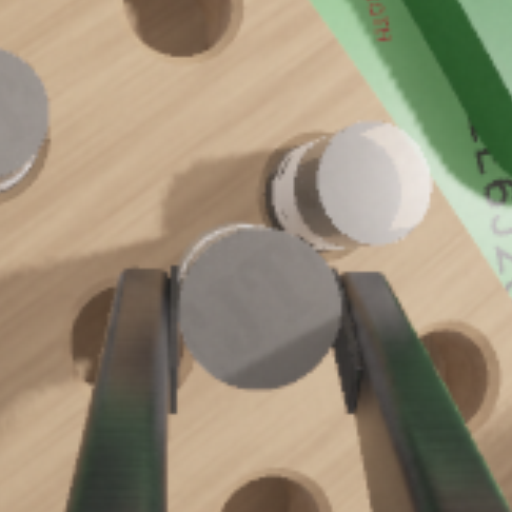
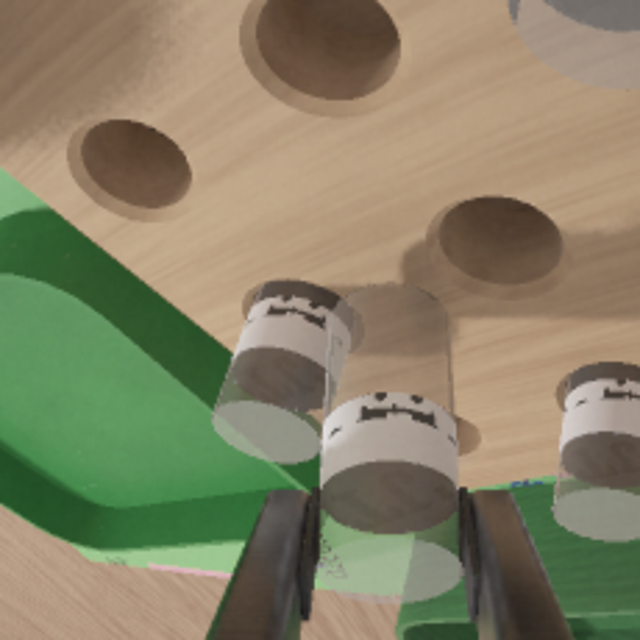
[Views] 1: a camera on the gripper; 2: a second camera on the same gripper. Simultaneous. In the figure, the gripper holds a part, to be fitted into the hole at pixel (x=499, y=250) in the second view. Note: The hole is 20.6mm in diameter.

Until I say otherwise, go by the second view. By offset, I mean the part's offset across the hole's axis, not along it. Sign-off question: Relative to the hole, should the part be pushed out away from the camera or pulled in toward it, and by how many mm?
In toward the camera, 12.6 mm
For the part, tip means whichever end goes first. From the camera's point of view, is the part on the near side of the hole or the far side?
The far side.
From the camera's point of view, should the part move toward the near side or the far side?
Toward the near side.
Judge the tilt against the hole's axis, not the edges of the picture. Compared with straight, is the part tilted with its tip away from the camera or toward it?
It's tilted with its tip away from the camera.
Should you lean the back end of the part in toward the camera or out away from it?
away
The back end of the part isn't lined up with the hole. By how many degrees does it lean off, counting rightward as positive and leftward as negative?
+11°
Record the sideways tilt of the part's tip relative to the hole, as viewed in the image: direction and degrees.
Left, 11°
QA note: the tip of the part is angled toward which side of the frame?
Left
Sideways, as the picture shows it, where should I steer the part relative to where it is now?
Further right
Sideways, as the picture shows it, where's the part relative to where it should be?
Too far left
